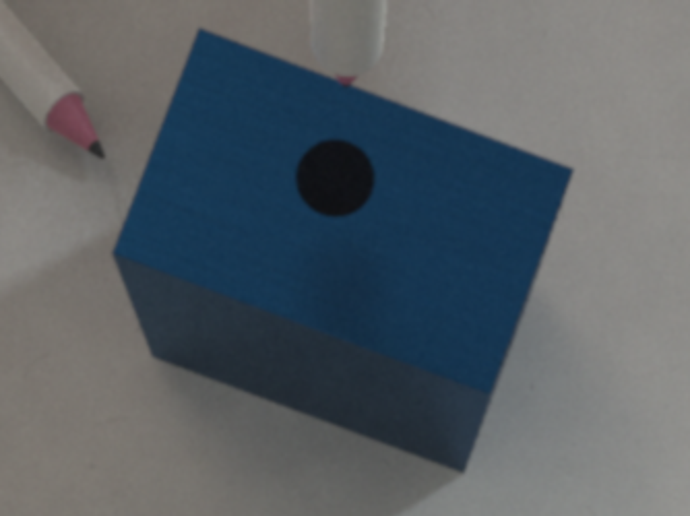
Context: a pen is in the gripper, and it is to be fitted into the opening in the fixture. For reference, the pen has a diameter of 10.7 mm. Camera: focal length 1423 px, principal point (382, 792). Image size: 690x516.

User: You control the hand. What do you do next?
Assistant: Swing the pen's upper end 2° away from the viewer, pivoting on its lower end. Move the pen 1.8 mm to the left. Then push it straight in.
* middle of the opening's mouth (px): (335, 178)
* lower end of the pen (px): (346, 84)
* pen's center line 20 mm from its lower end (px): (347, 14)
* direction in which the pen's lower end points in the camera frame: [-0.04, 0.00, 1.00]
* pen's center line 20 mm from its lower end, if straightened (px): (346, 9)
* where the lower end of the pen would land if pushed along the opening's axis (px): (345, 179)
